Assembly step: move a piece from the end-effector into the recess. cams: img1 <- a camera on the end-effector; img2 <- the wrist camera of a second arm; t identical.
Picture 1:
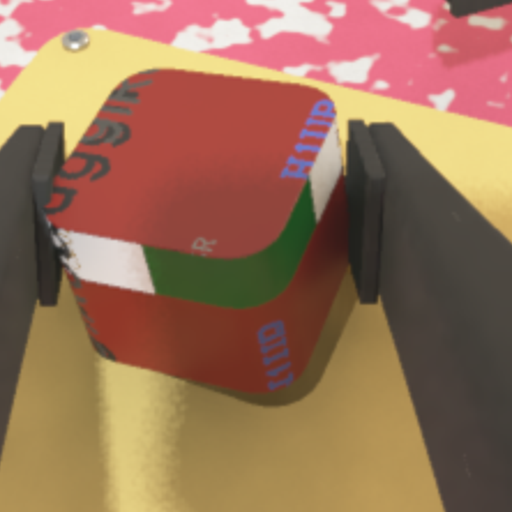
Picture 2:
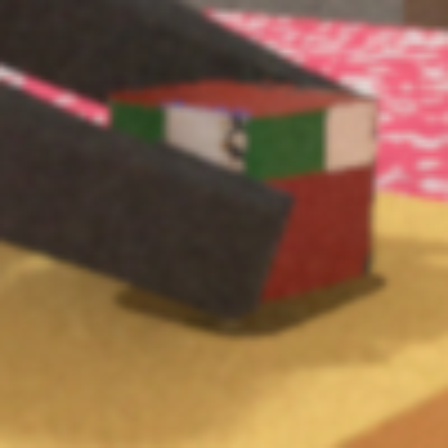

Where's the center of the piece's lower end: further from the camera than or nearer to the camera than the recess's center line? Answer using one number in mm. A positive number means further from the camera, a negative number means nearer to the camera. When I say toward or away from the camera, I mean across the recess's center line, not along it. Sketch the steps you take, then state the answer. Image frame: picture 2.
Picture 2: bottom at (241, 270), recess at (249, 290)
Picture 1: bottom at (222, 289), recess at (234, 291)
Let g be the gap along the axis, d the offset away from picture 2's camera, and s the offset to the right in picture 2
s ≈ -1.0 mm
In picture 2 it looks 3.0 mm out along the axis: 0.95 g + 0.32 d = 3.0
In picture 1 it looks -1.6 mm across the axis (right is positive): -0.95 d - 0.32 s = -1.6
Solving: g = 2.5 mm, d = 2.0 mm
Answer: 2.0
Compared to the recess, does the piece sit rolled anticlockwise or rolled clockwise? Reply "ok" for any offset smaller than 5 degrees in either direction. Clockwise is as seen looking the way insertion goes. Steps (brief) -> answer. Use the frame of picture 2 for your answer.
Across its bottom, its midline runs from (165, 254) to (323, 287)
Matched to the recess, that would run from (168, 253) to (320, 288)
So it's rolled about 2° anticlockwise
Answer: ok
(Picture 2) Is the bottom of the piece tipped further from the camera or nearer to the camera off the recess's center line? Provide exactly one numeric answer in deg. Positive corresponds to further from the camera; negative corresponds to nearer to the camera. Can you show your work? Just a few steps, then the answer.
If it were straight, the piece would be seen about 72° from end-on
It's seen about 77° from end-on
Its top leans 77 - 72 = 5° further from the camera, so its bottom points nearer to the camera
Answer: -5
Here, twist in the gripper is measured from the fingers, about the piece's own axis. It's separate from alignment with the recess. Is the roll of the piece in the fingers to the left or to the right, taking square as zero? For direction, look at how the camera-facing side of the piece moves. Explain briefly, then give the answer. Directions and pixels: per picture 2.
Across its bottom, its midline runs from (165, 254) to (323, 287)
Square in the fingers, that would run from (143, 261) to (343, 278)
So it's rolled about 23° to the left
Answer: Left
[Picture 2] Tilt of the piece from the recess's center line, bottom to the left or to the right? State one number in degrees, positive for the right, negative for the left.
-4
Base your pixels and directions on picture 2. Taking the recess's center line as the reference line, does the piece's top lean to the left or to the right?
Right
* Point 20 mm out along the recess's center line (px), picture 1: (227, 190)
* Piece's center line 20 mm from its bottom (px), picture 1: (197, 182)
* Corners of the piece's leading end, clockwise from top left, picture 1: (164, 194), (364, 227), (292, 403), (74, 353)
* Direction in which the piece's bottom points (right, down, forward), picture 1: [0.18, 0.72, 0.68]
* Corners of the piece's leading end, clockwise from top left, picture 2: (92, 270), (233, 239), (389, 269), (251, 307)
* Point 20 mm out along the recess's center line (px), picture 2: (240, 154)
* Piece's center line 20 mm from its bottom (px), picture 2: (243, 131)
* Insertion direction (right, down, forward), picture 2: [0.07, 0.93, 0.36]
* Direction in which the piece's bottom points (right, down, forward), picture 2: [-0.01, 0.96, 0.28]
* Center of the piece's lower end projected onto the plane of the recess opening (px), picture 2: (242, 286)
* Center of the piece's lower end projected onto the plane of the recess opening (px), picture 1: (223, 301)
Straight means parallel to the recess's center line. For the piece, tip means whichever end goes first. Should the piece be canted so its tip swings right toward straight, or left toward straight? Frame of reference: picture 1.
Left
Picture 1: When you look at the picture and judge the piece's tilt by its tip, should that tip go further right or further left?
The tip should go further left.
